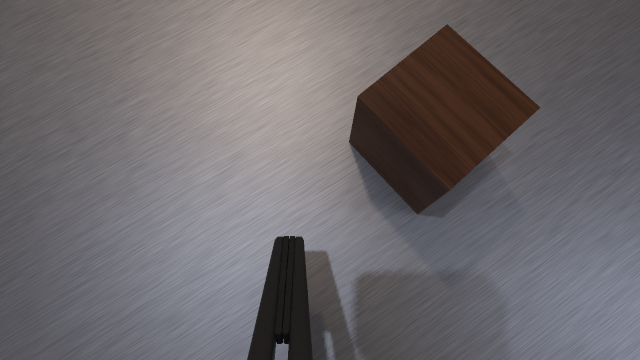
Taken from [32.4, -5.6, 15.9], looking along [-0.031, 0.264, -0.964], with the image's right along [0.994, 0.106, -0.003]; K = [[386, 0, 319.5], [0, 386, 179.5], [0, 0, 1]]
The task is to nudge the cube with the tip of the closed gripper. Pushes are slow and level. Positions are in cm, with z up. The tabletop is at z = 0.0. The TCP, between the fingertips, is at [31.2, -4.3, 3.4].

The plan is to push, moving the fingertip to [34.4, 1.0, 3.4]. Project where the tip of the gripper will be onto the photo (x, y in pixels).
[397, 102]

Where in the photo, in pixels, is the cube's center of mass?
[430, 127]

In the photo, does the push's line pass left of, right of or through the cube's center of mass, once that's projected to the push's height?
Left of it

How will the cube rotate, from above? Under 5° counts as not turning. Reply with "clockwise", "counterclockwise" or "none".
clockwise

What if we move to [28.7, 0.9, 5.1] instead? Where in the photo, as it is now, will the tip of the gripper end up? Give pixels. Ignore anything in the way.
[226, 62]

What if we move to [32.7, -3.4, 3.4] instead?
[337, 217]
